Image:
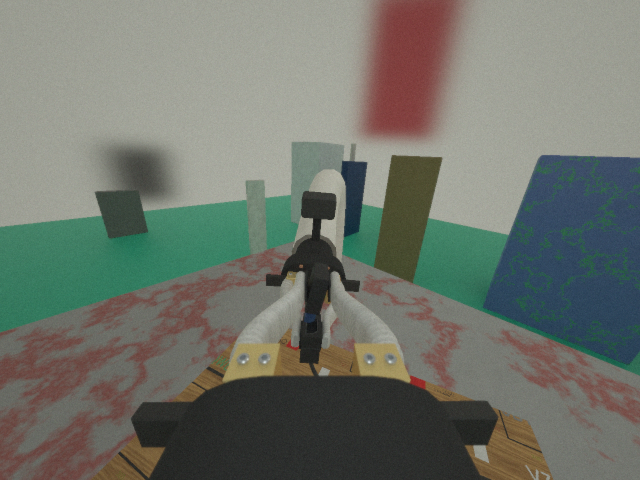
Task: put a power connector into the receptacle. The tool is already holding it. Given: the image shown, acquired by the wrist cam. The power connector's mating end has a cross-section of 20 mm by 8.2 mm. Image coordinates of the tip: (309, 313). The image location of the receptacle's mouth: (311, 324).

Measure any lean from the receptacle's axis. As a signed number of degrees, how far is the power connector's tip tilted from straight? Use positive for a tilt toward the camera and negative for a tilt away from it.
-3°
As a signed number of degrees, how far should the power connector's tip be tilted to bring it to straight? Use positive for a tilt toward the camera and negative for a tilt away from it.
+3°
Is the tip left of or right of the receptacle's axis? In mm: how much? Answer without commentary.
Left, 2.7 mm
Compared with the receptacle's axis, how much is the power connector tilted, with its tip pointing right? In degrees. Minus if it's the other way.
-9
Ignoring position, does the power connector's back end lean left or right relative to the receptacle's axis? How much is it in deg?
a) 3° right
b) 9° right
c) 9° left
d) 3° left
b
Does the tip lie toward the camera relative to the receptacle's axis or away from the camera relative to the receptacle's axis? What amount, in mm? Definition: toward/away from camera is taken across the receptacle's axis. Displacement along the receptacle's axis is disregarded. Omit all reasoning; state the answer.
Toward, 8.1 mm
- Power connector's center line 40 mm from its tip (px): (321, 273)
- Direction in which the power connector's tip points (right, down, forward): [-0.23, 0.89, 0.39]
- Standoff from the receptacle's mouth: 18.4 mm
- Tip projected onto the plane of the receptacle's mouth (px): (308, 331)
